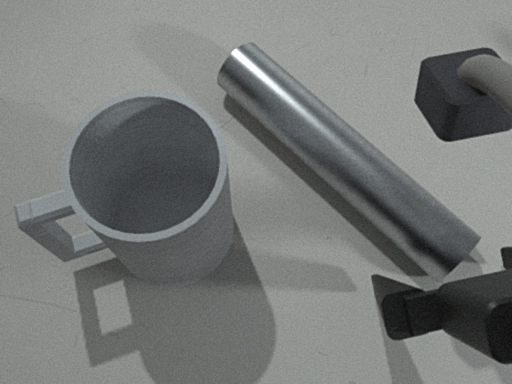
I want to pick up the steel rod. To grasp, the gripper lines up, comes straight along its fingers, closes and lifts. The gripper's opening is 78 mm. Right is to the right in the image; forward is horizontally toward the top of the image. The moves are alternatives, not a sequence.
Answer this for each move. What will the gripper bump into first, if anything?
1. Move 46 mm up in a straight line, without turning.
Nothing
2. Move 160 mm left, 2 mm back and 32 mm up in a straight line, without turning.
The steel rod
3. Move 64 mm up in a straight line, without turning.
Nothing
